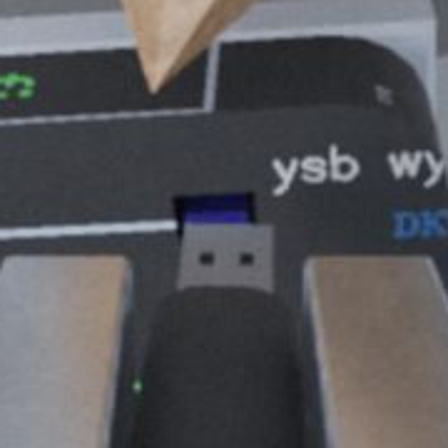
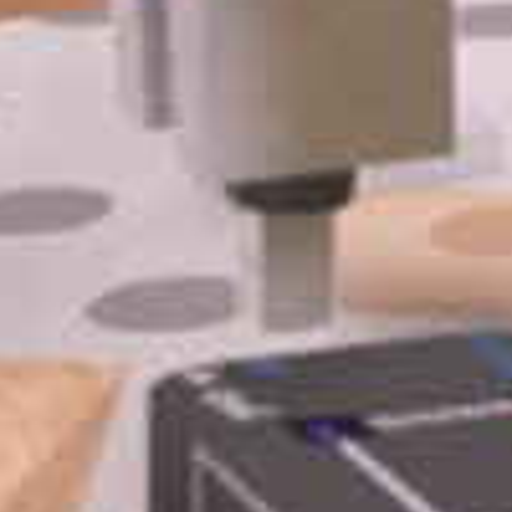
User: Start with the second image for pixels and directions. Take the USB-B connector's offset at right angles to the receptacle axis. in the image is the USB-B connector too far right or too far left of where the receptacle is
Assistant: too far left
